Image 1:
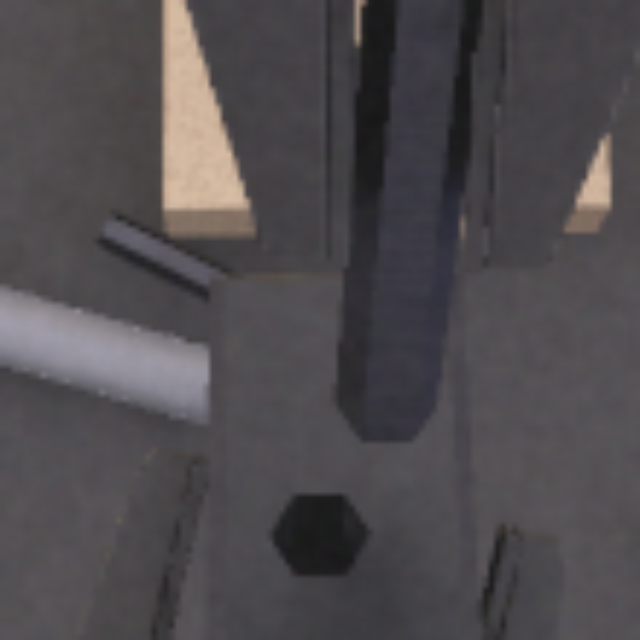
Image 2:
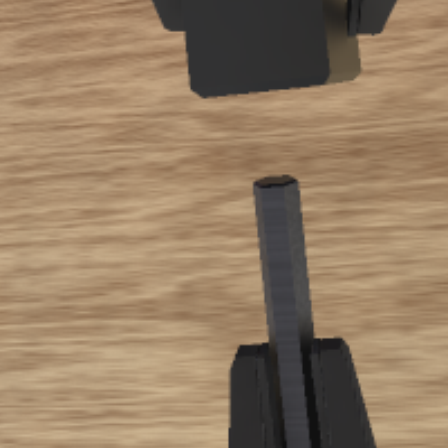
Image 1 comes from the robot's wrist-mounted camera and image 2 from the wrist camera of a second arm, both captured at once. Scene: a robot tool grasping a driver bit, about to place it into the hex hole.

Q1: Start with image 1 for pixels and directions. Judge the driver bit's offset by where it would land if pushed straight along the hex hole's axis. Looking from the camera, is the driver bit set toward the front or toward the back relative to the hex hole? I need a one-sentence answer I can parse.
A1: It is set toward the back.
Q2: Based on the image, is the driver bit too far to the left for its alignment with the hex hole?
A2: No
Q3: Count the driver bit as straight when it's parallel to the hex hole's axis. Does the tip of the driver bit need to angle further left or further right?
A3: Further right
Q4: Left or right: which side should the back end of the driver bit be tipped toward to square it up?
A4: Left
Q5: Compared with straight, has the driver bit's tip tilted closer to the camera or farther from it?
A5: Closer to the camera.
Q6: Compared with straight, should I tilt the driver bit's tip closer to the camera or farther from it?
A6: Farther from the camera.
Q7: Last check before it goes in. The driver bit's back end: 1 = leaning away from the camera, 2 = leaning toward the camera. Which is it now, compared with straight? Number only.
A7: 1
